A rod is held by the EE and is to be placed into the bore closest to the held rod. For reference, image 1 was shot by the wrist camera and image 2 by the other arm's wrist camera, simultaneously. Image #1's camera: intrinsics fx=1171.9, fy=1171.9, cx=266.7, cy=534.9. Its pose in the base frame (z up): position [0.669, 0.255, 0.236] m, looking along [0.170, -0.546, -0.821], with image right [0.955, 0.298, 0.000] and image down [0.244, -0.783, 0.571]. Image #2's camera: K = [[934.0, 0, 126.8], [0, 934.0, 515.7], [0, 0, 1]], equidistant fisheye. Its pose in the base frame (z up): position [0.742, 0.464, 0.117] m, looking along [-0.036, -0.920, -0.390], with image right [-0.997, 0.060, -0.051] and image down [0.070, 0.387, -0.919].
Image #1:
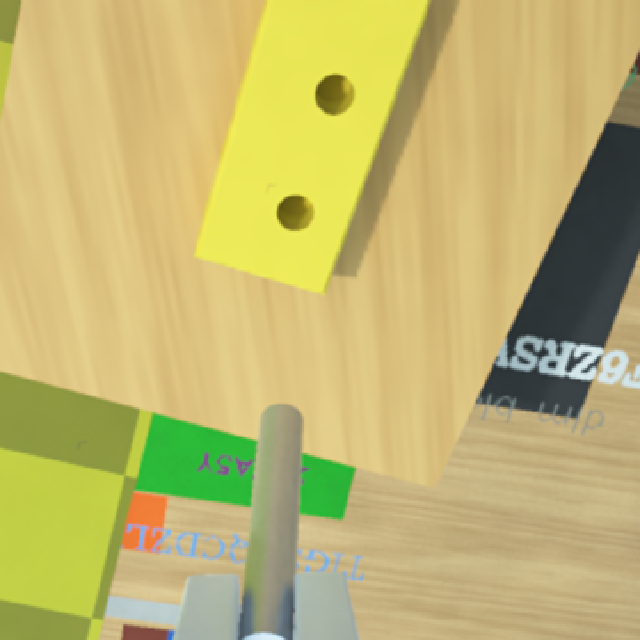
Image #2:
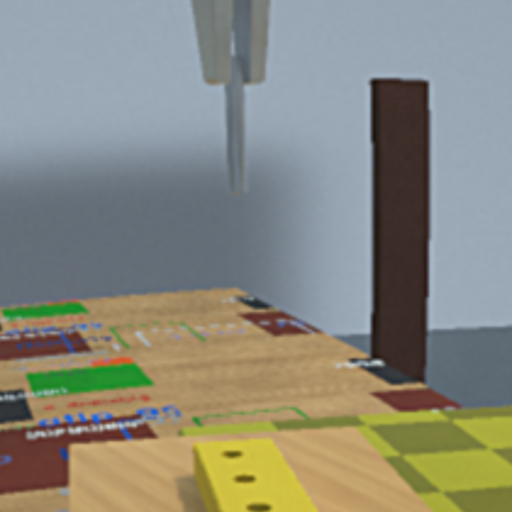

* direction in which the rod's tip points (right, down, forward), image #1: [0.05, -0.65, 0.76]
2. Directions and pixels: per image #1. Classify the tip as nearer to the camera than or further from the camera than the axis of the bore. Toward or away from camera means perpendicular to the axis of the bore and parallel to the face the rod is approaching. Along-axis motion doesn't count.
nearer
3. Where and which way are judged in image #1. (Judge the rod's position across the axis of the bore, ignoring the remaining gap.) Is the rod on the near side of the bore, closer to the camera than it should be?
Yes
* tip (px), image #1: (281, 421)
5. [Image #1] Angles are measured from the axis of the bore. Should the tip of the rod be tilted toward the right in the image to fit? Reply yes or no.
no
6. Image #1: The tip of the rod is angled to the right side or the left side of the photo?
It is angled to the right side.
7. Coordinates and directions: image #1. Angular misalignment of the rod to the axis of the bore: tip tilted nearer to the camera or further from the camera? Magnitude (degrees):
5.3° nearer
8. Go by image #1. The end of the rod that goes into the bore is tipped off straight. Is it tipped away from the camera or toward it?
toward
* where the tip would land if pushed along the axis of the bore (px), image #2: (243, 453)
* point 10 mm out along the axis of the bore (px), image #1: (296, 231)
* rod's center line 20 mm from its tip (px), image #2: (235, 127)
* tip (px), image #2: (237, 192)
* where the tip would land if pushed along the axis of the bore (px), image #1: (277, 206)
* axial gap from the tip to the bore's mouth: 83.1 mm
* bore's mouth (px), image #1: (295, 213)
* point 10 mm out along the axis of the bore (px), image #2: (231, 424)
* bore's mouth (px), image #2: (231, 454)
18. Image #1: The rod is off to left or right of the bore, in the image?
Left
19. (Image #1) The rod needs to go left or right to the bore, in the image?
Right
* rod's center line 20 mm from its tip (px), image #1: (274, 517)
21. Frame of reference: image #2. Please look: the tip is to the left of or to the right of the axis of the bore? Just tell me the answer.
right
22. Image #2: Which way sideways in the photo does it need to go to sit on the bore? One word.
left
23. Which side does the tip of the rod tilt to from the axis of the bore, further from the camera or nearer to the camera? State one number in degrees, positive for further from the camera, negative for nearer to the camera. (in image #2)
-6.2
